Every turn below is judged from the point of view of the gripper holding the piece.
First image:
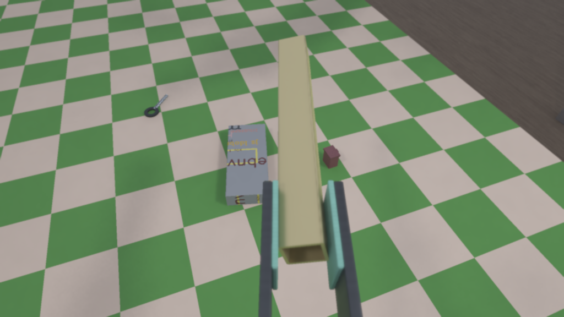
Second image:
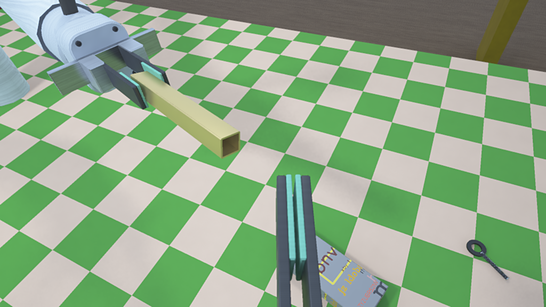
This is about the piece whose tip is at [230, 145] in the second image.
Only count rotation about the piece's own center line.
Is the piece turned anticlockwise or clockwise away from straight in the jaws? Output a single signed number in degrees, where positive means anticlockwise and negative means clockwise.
13
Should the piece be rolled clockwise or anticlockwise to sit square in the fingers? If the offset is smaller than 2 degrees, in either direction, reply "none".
clockwise
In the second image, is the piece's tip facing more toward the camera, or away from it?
toward
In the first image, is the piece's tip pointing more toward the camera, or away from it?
away
